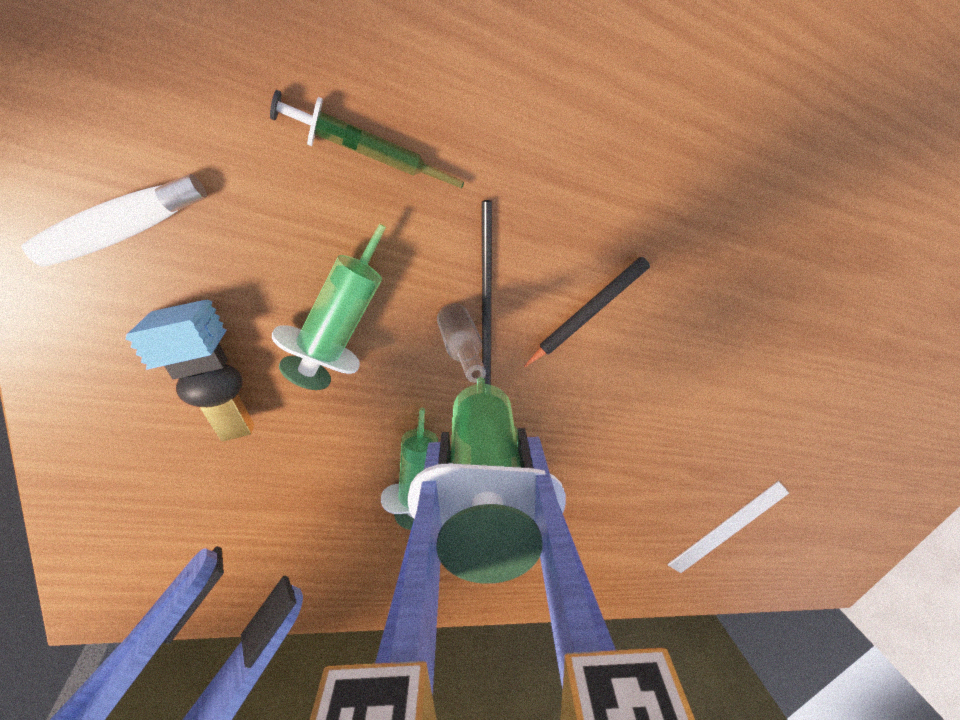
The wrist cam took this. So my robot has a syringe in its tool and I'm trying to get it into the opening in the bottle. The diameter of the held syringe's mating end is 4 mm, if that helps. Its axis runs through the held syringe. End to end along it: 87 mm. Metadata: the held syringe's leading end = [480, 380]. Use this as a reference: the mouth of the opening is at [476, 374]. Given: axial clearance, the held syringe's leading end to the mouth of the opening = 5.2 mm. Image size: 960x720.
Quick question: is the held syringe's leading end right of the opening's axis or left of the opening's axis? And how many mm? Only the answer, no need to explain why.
0.7 mm right
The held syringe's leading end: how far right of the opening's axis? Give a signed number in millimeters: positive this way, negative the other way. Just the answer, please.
+0.7
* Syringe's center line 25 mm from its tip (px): [482, 412]
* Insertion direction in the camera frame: [-0.22, -0.49, 0.84]
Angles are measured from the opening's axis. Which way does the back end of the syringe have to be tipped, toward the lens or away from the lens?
Away from the lens
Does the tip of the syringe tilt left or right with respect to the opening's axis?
Right
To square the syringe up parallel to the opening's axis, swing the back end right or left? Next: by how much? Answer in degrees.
9 degrees right
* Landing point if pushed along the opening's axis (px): [478, 374]
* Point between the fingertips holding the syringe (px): [484, 450]
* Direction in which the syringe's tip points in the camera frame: [-0.02, -0.44, 0.90]
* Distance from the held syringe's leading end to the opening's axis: 0.8 mm
